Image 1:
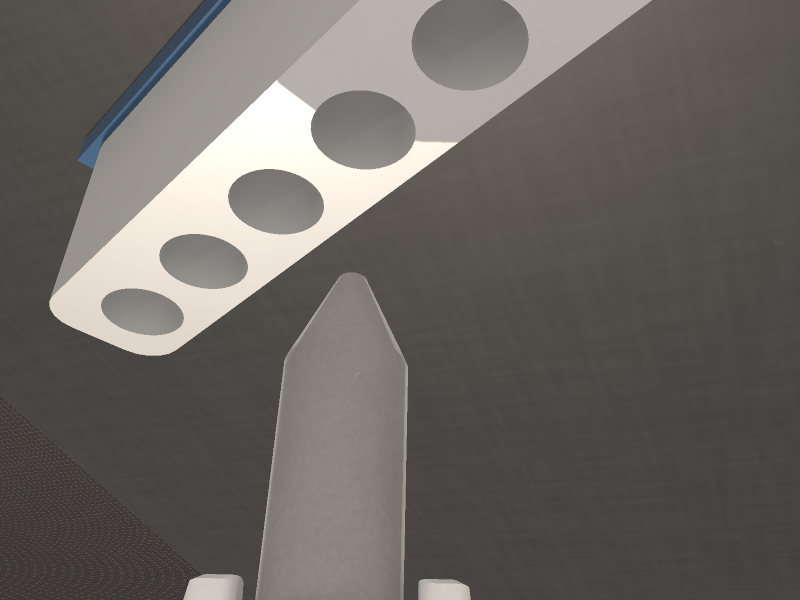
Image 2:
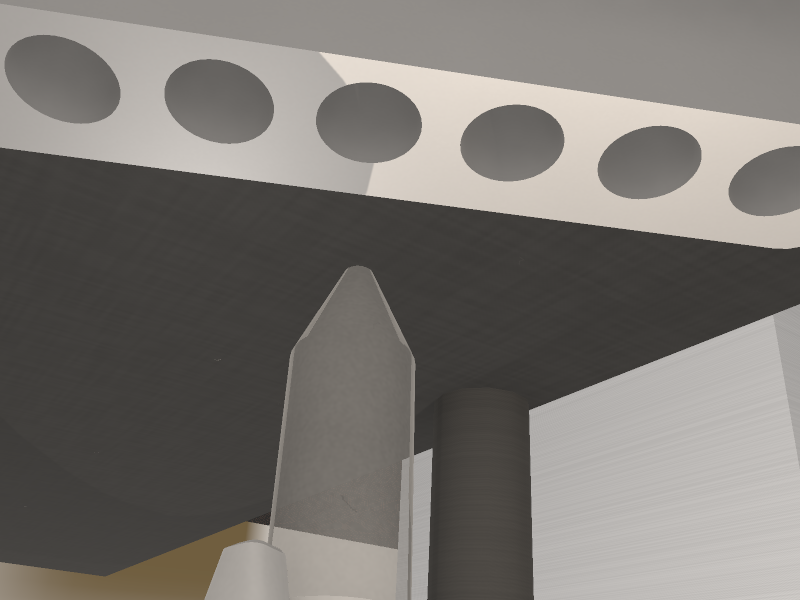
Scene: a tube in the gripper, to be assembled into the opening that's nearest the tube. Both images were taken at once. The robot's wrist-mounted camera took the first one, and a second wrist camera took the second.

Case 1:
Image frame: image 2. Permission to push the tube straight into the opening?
Yes. It's lined up and straight, so push it straight in.
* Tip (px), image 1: (352, 281)
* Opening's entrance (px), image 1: (363, 131)
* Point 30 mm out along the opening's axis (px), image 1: (354, 250)
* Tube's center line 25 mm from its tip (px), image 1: (343, 411)
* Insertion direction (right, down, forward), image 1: [0.02, -0.80, 0.59]
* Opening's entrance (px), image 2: (369, 124)
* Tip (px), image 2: (358, 274)
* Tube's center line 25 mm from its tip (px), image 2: (349, 405)
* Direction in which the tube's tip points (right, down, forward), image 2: [0.02, -0.80, 0.60]
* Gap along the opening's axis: 37 mm
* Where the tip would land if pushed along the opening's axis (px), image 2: (368, 124)
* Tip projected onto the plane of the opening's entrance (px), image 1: (363, 131)
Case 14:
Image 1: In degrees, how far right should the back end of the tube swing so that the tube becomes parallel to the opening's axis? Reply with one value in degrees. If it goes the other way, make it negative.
0
